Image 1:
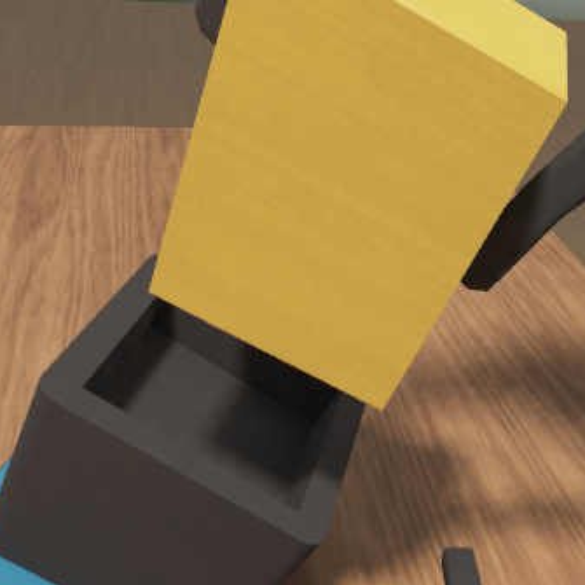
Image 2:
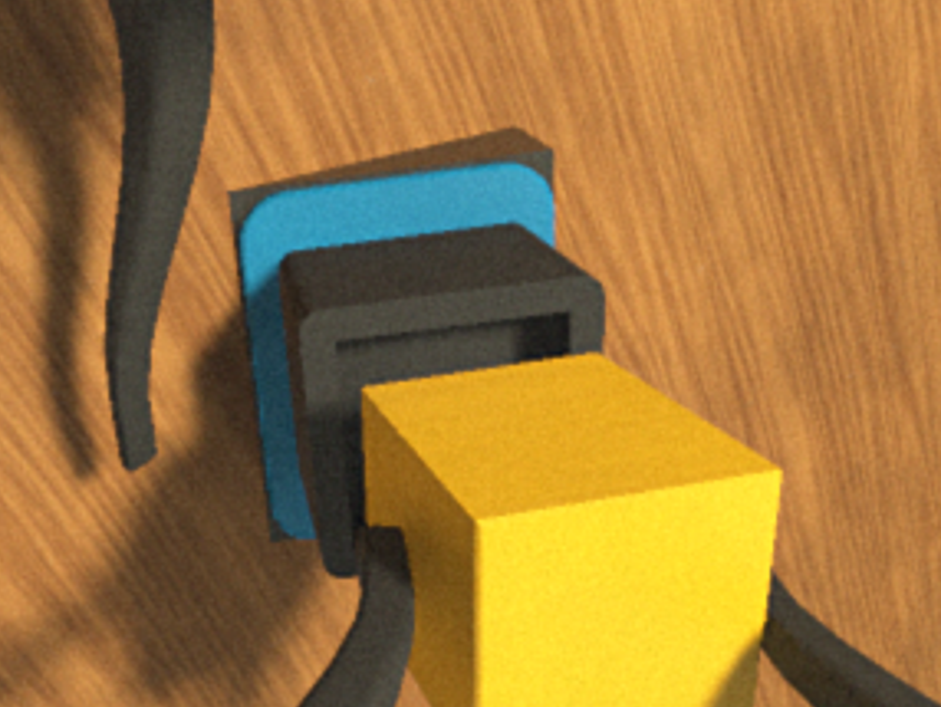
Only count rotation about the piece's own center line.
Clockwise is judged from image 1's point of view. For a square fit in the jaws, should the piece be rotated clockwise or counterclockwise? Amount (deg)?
clockwise, 8 degrees
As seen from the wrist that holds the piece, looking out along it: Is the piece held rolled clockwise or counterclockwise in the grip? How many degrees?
counterclockwise, 8 degrees
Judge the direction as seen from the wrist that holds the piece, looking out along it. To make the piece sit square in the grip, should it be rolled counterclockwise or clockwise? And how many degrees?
clockwise, 8 degrees
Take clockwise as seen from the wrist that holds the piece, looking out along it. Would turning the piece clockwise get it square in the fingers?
yes
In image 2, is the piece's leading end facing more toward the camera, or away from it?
away
